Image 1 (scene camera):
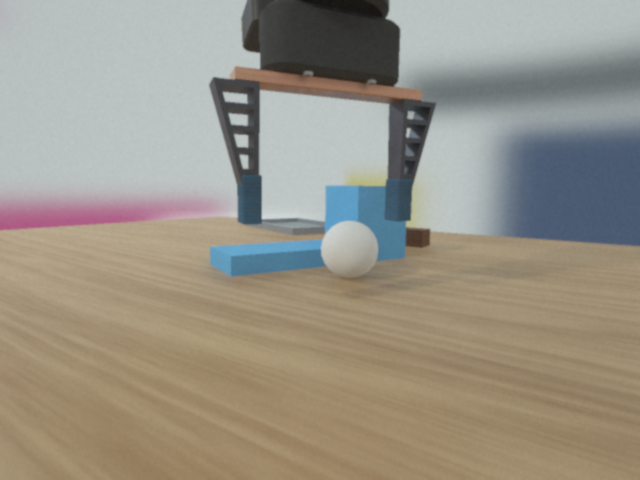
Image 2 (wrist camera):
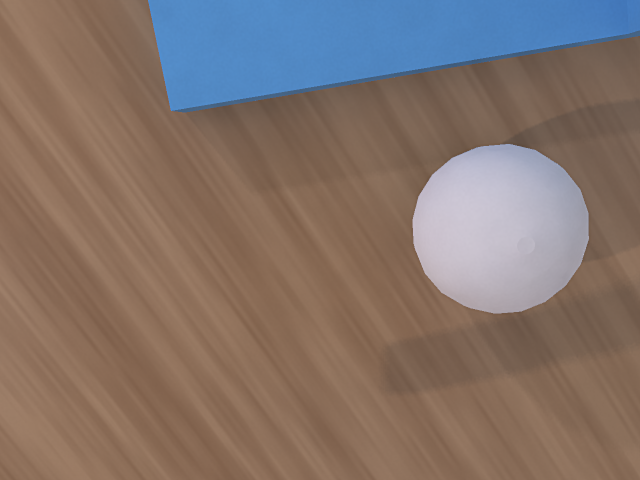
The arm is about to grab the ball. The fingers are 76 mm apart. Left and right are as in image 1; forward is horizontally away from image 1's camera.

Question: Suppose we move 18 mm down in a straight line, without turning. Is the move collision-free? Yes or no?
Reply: Yes
